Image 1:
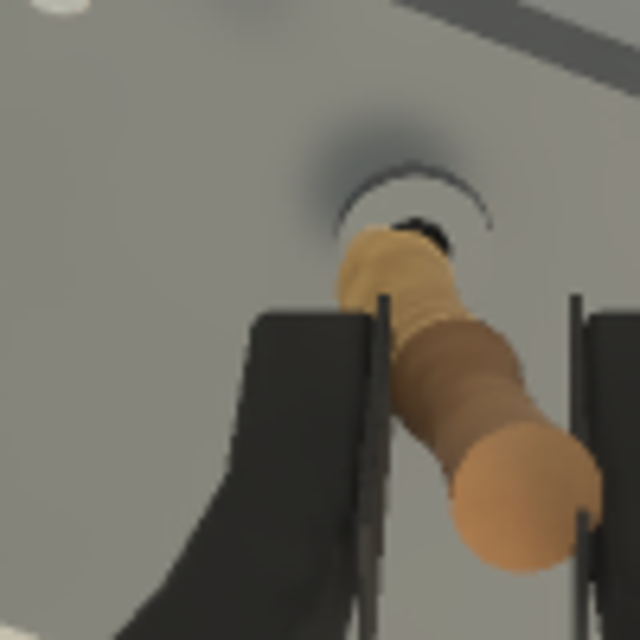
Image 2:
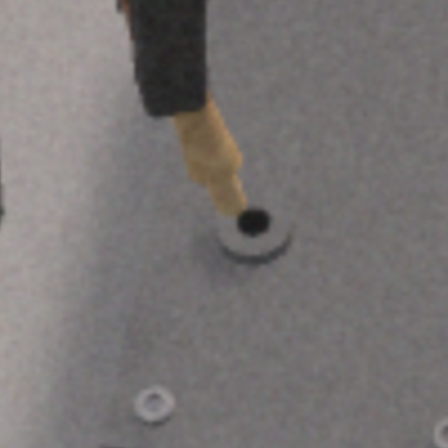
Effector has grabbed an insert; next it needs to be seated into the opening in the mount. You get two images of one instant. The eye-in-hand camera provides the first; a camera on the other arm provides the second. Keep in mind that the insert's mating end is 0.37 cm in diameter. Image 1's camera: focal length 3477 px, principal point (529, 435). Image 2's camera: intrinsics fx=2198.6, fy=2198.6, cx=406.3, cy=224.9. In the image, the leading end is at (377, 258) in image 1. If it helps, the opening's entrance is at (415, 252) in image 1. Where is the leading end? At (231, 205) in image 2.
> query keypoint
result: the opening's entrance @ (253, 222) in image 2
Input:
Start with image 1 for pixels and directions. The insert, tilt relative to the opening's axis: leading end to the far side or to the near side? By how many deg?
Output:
far side, 7 deg
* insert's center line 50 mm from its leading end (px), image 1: (519, 486)
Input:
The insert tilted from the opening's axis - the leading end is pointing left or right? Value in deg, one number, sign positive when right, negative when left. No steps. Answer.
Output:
-6
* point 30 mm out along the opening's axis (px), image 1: (436, 438)
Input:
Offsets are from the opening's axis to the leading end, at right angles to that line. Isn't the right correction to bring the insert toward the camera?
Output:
No
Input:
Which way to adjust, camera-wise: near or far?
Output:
Far.
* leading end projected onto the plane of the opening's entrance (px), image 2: (238, 243)
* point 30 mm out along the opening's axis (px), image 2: (228, 74)
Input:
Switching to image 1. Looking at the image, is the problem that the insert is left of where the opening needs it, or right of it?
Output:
It's left of it.
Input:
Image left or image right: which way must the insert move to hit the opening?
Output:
Image right
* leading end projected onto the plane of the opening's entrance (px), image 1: (373, 213)
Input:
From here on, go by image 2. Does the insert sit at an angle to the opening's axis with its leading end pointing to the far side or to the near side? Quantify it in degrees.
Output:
near side, 5 deg
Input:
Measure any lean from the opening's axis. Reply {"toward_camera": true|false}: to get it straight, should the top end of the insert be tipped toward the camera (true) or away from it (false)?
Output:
{"toward_camera": true}
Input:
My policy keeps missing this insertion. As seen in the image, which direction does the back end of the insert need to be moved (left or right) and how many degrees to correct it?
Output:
Right, 7 degrees
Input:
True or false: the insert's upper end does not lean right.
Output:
true
